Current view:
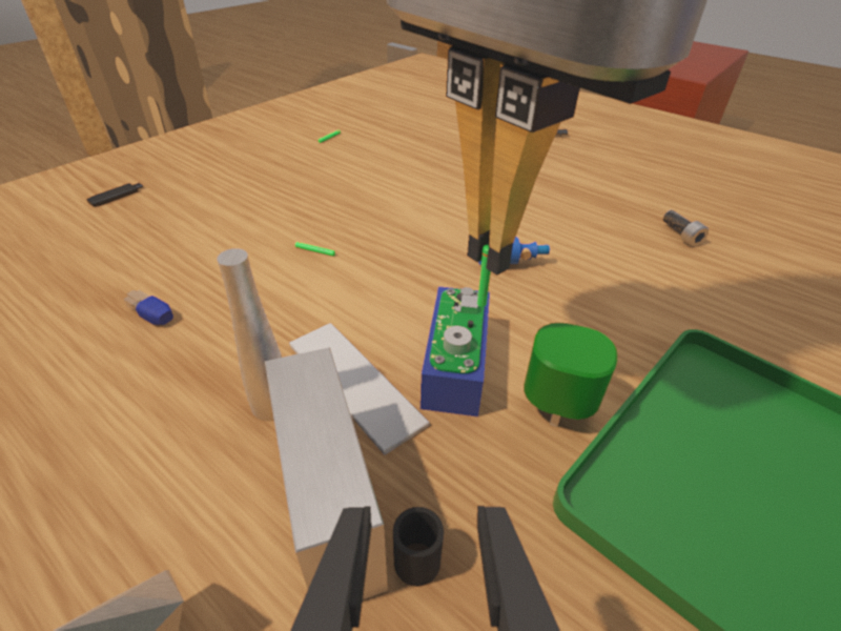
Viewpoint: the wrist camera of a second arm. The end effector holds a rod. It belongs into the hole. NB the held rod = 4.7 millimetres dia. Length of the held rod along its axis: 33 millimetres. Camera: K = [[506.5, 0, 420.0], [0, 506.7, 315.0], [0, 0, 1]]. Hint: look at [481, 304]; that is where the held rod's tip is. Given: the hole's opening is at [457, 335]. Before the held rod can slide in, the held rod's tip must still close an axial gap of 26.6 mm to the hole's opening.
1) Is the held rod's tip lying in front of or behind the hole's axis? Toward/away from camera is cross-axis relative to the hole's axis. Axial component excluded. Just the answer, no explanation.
in front
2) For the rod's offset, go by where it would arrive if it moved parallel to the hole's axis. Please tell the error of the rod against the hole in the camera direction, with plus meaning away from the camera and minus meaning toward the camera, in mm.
-4.7 mm
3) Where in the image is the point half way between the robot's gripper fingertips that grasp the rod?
[487, 262]
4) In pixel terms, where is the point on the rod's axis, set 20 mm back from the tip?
[485, 271]
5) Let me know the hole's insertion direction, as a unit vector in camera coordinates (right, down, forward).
[-0.02, 0.75, 0.66]
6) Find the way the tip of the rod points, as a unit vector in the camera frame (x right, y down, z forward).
[-0.02, 0.74, 0.67]
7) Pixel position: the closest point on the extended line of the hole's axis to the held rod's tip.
[461, 296]
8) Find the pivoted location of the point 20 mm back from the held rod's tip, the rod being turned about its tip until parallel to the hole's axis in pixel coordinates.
[486, 270]
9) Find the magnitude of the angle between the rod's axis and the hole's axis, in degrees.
1 degree
